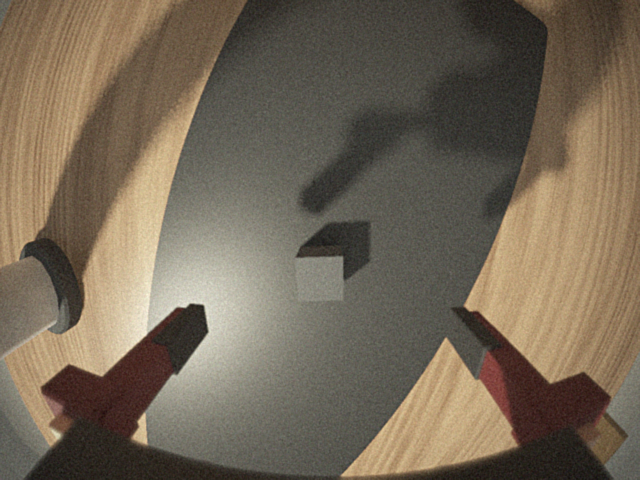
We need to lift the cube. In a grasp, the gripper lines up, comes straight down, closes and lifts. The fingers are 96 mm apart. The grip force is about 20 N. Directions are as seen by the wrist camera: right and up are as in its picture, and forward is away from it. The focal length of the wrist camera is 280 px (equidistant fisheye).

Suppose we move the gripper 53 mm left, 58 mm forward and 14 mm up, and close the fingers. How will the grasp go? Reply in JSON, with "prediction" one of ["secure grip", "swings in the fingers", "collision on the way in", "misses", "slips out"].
{"prediction": "collision on the way in"}

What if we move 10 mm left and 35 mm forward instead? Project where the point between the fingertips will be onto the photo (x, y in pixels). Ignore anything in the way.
(305, 304)

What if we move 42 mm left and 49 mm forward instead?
(249, 297)
